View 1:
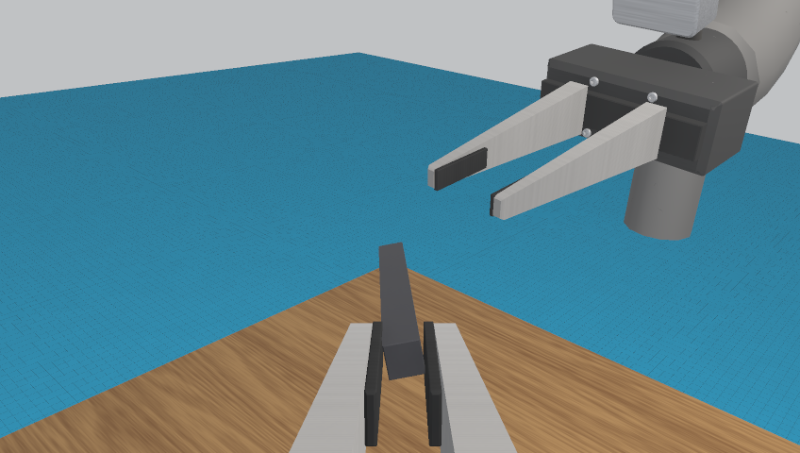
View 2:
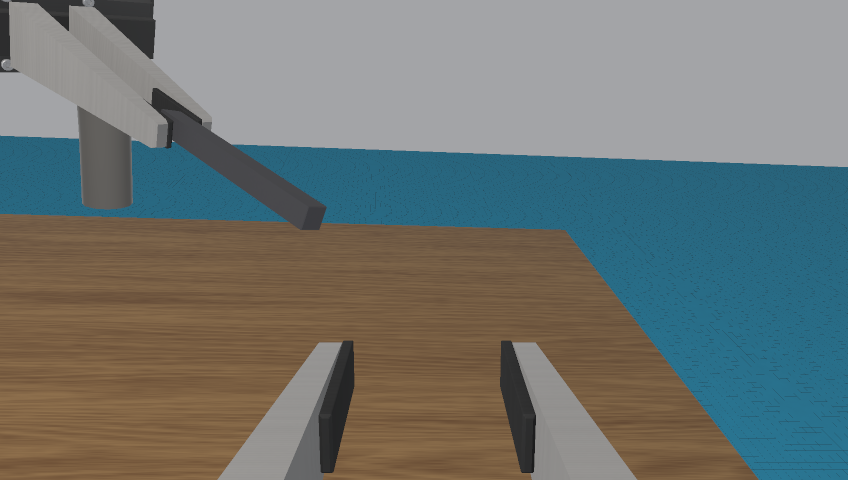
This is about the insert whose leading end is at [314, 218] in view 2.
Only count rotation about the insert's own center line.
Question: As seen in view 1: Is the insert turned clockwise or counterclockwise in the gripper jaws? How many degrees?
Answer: counterclockwise, 10.3 degrees
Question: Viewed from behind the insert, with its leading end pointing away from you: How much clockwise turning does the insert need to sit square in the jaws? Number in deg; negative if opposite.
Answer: 10.3
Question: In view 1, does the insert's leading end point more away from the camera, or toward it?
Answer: away
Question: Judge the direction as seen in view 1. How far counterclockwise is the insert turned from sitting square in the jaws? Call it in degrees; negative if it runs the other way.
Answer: 10.3
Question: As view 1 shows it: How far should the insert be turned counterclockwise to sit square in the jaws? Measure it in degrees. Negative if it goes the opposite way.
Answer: -10.3
